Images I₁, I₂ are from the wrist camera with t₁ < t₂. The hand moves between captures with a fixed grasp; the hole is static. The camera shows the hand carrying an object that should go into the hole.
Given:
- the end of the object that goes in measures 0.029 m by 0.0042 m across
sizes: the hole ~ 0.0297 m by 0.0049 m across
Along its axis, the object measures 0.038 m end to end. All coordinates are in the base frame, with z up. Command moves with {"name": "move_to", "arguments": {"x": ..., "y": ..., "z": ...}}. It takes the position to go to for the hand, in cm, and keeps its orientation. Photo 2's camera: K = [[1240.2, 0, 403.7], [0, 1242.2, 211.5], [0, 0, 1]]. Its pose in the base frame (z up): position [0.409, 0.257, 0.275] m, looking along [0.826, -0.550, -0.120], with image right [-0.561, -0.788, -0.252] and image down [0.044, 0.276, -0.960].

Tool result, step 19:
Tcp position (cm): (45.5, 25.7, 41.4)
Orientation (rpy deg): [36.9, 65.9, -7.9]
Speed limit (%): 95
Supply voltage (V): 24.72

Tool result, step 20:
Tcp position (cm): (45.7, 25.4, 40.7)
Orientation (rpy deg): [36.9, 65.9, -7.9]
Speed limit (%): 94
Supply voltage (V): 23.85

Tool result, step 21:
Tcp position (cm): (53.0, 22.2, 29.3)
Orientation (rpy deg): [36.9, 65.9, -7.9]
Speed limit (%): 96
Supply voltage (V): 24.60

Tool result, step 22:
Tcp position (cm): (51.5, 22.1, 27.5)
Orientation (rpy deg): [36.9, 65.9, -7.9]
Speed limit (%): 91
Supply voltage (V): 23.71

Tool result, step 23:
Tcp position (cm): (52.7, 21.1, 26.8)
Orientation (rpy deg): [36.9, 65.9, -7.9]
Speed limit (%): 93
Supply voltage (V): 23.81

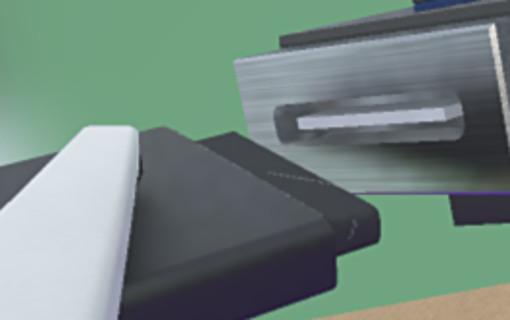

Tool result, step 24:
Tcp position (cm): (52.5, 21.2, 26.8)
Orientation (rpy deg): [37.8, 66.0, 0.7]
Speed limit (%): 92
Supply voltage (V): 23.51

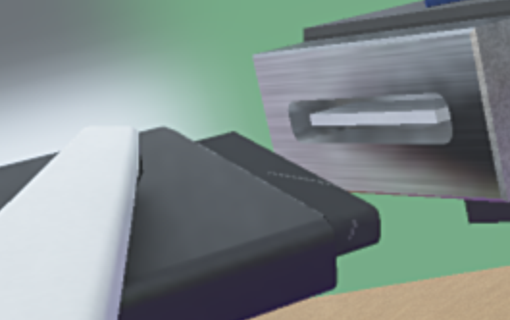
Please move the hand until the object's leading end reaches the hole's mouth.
{"name": "move_to", "arguments": {"x": 52.2, "y": 20.5, "z": 27.3}}

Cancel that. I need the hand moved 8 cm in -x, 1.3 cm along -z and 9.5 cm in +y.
{"name": "move_to", "arguments": {"x": 44.5, "y": 30.7, "z": 25.5}}

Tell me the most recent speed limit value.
92%

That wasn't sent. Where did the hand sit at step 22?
(51.5, 22.1, 27.5)
